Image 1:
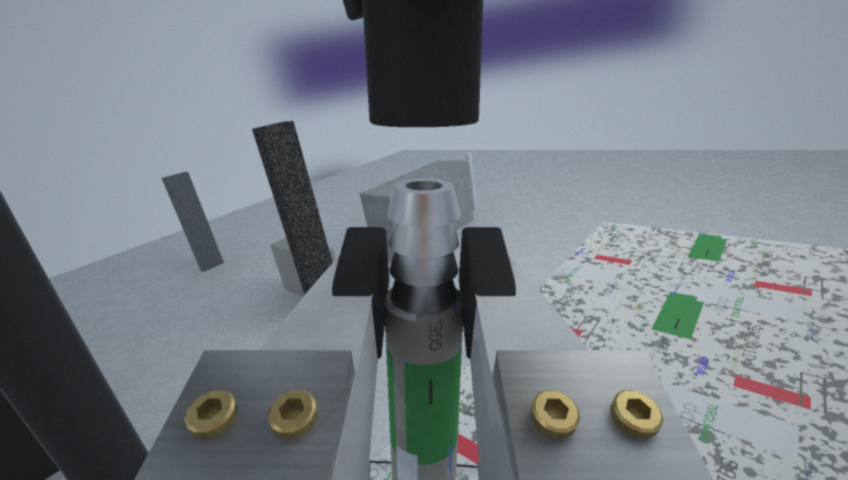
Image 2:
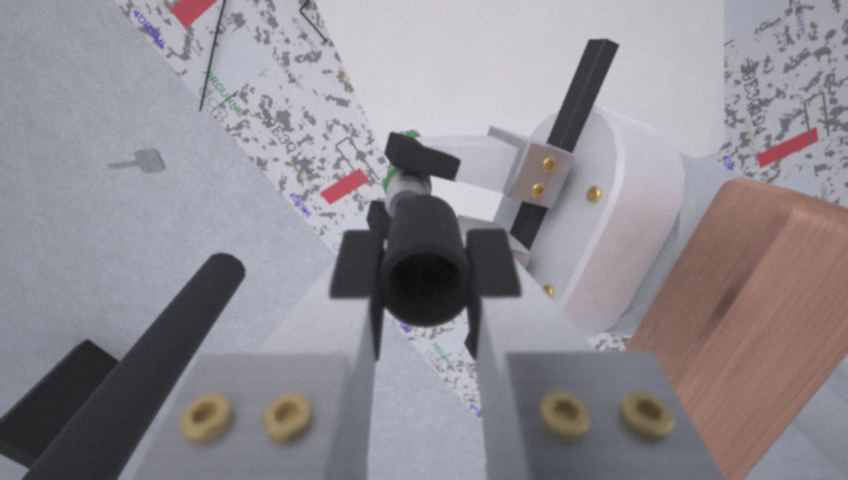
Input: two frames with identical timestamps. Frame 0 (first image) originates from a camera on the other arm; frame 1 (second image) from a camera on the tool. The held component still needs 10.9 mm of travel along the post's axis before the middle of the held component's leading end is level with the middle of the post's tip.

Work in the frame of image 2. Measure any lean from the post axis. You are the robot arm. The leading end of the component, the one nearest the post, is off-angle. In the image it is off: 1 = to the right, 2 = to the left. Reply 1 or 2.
1
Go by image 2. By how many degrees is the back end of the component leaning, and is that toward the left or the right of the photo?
1.8°, toward the left.
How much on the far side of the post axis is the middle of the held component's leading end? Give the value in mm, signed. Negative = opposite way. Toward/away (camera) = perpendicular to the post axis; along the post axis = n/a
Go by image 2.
+1.4
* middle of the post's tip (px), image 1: (424, 185)
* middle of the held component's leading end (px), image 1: (424, 122)
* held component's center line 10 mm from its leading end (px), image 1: (423, 48)
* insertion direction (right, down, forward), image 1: [0.00, 0.92, 0.39]
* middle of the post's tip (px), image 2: (407, 208)
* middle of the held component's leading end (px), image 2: (424, 226)
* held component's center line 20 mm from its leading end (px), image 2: (425, 260)
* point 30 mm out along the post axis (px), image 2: (406, 252)
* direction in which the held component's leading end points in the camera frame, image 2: [0.00, -0.37, 0.93]
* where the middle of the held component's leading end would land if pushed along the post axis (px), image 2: (423, 212)
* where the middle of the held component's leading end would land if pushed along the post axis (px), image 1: (424, 192)
